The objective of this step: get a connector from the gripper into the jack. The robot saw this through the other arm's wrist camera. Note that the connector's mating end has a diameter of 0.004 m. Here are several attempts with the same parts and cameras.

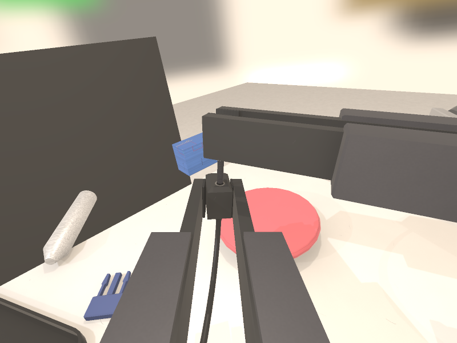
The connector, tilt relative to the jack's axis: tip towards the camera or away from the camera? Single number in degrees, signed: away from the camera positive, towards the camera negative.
0

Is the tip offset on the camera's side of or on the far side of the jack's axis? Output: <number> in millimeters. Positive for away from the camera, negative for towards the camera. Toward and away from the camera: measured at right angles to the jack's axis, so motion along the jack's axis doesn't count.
0

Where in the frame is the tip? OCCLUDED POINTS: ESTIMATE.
(219, 182)

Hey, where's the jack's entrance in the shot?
(219, 183)

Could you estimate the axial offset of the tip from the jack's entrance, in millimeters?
1 mm

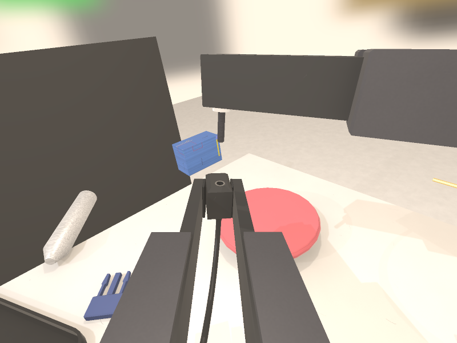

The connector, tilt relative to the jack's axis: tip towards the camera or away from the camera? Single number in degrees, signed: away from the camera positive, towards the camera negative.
-3

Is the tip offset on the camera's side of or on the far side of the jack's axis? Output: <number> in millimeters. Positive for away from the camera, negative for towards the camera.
-1

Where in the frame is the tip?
(220, 141)

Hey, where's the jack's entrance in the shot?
(219, 183)

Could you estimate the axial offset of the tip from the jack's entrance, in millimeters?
29 mm

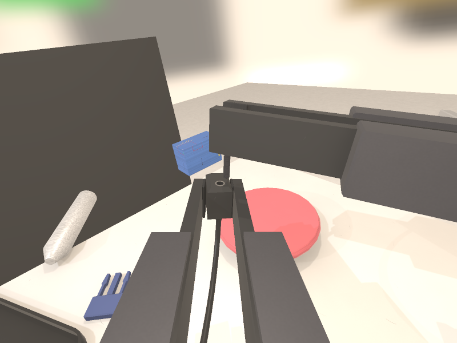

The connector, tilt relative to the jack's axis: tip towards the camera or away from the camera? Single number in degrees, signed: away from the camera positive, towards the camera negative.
2

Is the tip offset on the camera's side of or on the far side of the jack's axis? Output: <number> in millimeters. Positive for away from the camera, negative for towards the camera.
-1

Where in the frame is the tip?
(226, 177)

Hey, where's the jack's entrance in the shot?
(219, 183)

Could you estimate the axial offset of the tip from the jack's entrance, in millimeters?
5 mm

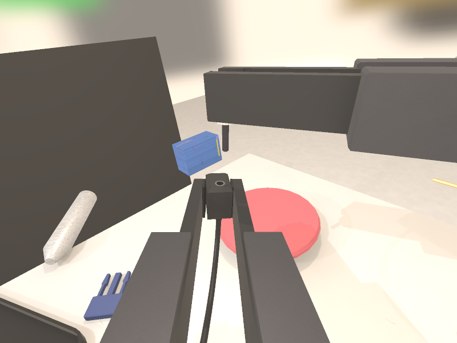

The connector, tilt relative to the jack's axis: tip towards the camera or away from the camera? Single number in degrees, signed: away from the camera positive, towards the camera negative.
2

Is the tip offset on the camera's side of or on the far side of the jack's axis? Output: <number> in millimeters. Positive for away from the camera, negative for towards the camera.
3

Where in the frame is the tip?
(225, 150)

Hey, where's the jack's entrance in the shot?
(219, 183)

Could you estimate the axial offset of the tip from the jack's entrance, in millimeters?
22 mm

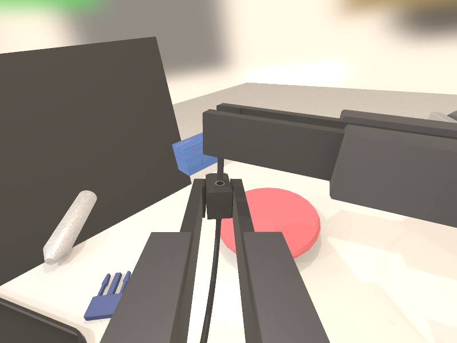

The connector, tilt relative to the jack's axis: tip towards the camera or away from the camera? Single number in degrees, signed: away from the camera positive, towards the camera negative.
0

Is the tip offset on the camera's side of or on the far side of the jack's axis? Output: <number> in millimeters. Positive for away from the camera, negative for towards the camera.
0

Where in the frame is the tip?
(220, 179)

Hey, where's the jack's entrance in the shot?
(219, 183)

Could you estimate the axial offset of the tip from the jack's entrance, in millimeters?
3 mm

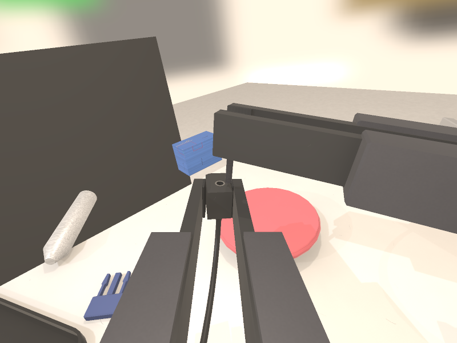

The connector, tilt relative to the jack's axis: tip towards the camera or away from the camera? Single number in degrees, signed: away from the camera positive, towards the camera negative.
-3

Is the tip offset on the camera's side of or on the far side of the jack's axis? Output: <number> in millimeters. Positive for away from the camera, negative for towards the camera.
-5

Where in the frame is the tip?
(228, 182)

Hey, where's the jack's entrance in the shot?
(219, 183)

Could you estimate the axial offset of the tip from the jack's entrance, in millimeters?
4 mm
